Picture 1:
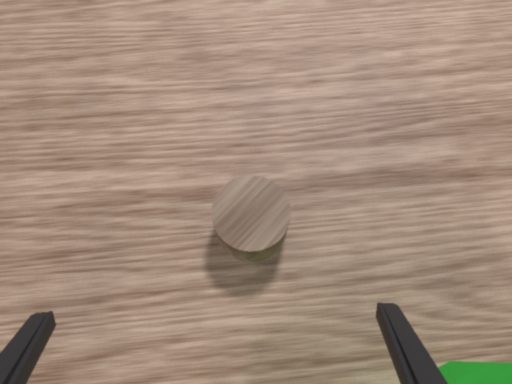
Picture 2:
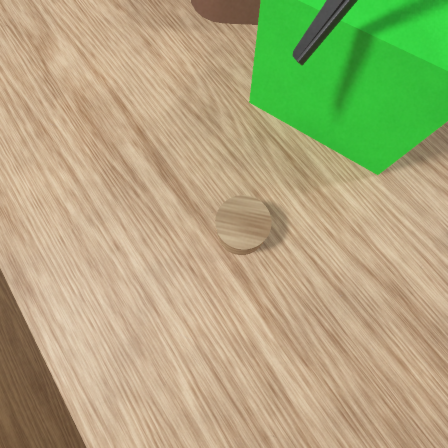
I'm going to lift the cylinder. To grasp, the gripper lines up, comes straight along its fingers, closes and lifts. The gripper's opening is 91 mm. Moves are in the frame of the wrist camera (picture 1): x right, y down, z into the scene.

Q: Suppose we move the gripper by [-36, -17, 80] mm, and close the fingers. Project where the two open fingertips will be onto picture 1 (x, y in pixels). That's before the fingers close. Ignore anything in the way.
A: [49, 233] and [251, 228]

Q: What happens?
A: A finger hits the cylinder on the way in.
